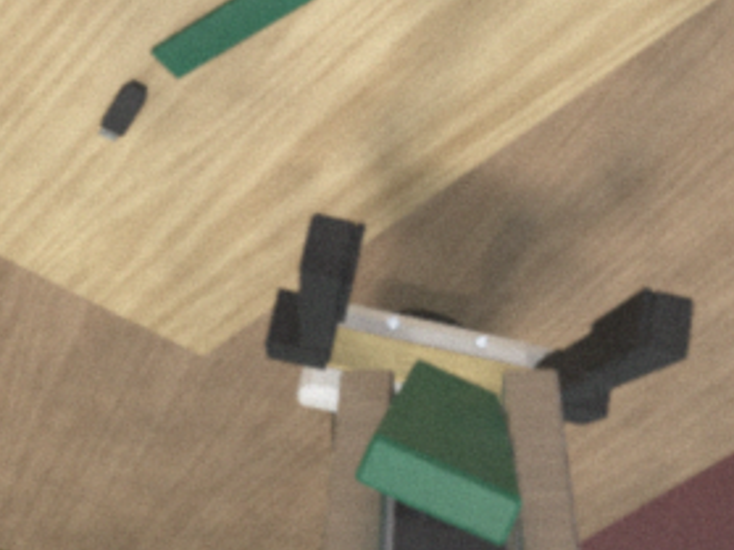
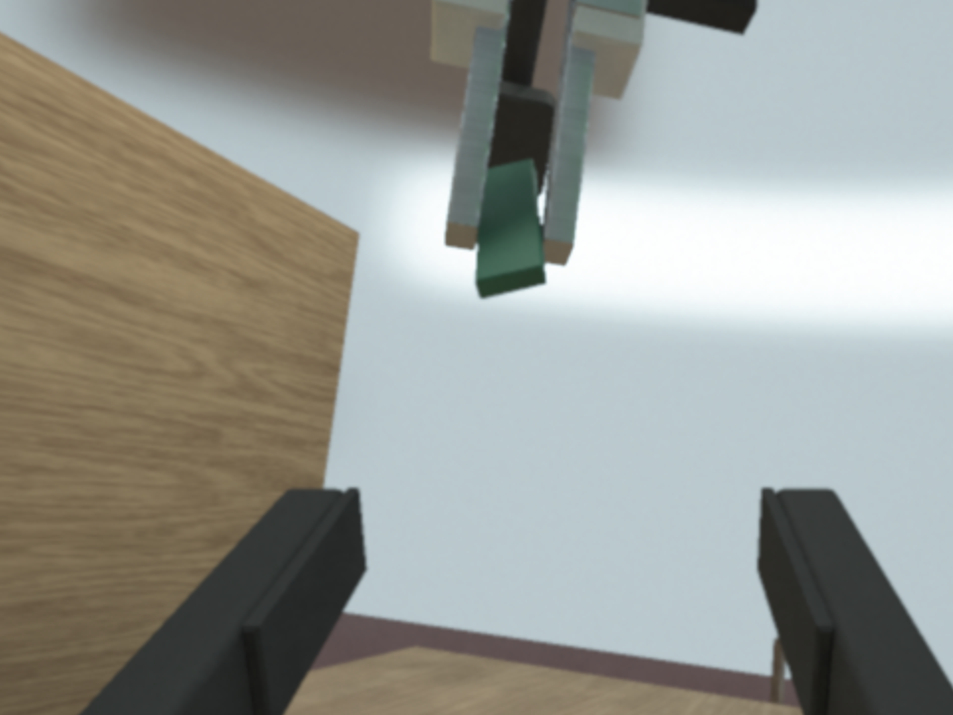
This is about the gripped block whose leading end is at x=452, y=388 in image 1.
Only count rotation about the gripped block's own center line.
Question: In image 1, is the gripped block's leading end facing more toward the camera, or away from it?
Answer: away
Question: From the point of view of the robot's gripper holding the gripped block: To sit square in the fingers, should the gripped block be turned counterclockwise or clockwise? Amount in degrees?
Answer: counterclockwise, 24°
